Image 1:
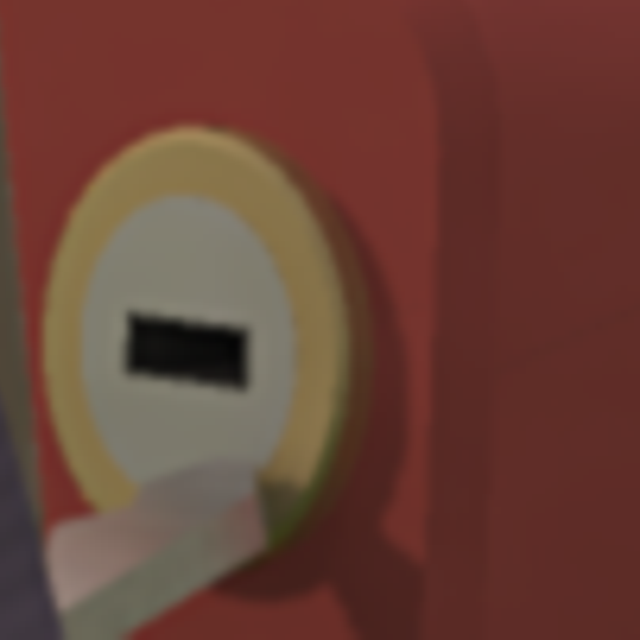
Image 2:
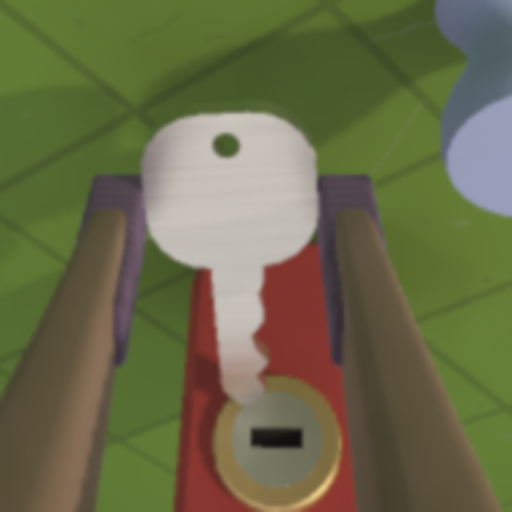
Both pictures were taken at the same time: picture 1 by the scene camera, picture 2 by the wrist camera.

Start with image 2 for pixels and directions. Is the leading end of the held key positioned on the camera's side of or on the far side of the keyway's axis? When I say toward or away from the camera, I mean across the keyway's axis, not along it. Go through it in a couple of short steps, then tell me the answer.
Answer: Image 2: tip at (249, 398), keyway at (276, 437)
Image 1: tip at (241, 484), keyway at (187, 351)
Let g be the gap along the axis, d the offset away from image 2's camera, and s the offset to the right in image 2
s ≈ -4.0 mm
In image 2 it looks 5.1 mm out along the axis: 0.42 g + 0.91 d + 0.03 s = 5.1
In image 1 it looks -1.9 mm out along the axis: 0.73 g + 0.07 d + 0.68 s = -1.9
Solving: g = 0.6 mm, d = 5.5 mm
=> far side
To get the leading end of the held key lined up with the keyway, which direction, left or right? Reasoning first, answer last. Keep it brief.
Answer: Tip at (249, 398), keyway at (276, 437)
Gap along the axis ≈ 0.6 mm
Pushed straight in, it lands at (249, 400)
Its miss has a component of 26.3 px left
Scale that way ≈ 6.59 px/mm
Offset = 26.3 / 6.59 = 4.0 mm
=> right
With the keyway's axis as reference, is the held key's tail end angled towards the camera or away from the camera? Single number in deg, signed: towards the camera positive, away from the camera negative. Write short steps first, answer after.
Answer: If it were straight, the held key would be seen about 27° from end-on
It's seen about 46° from end-on
Its tail end leans 46 - 27 = 19° away from the camera, so its tip points towards the camera
=> -19
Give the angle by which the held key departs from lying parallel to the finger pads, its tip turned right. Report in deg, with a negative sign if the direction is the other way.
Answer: 4
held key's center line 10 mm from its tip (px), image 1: (86, 580)
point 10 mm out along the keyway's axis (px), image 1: (16, 366)
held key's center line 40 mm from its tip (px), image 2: (229, 167)
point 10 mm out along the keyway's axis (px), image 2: (276, 403)
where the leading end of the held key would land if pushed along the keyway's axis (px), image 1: (251, 483)
